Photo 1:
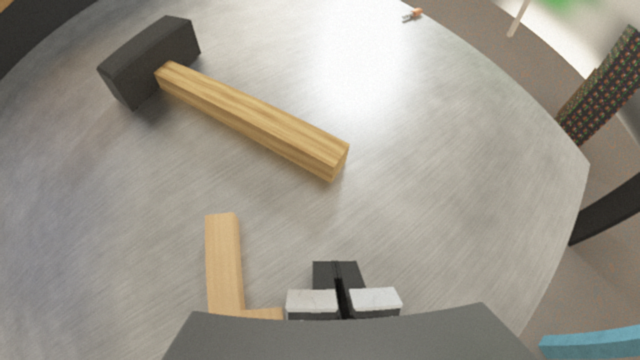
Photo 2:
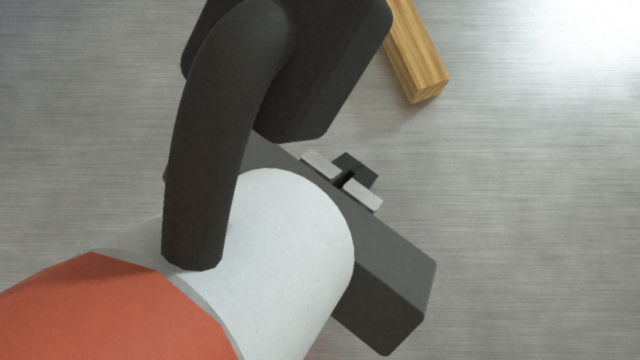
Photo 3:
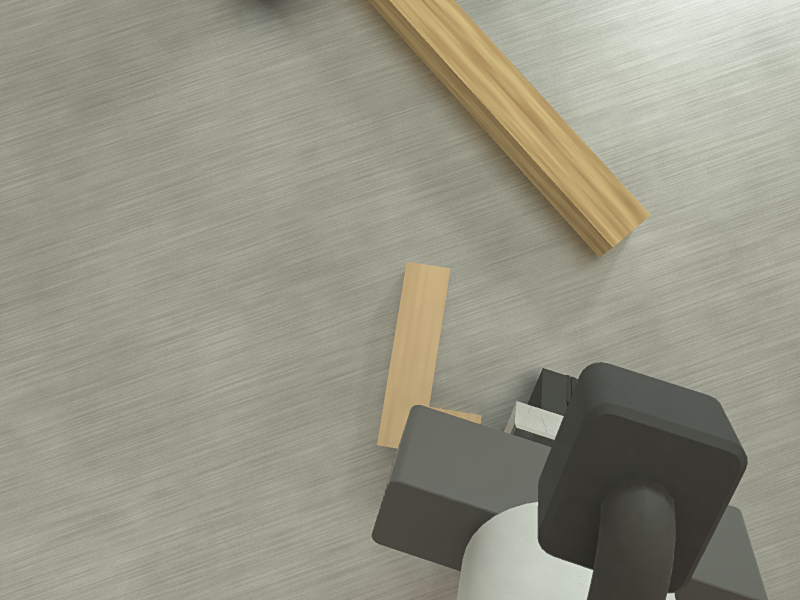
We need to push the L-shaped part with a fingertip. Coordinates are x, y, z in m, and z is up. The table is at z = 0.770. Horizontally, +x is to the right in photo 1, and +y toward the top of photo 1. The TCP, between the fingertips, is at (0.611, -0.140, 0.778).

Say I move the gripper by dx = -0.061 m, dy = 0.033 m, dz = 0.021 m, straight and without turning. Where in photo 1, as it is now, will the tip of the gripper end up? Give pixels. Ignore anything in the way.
(228, 208)

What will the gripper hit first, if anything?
Nothing

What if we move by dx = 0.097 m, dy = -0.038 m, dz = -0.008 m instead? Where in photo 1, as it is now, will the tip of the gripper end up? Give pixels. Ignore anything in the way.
(473, 318)

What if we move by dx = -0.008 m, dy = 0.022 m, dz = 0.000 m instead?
(319, 240)

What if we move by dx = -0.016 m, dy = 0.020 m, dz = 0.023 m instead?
(305, 232)
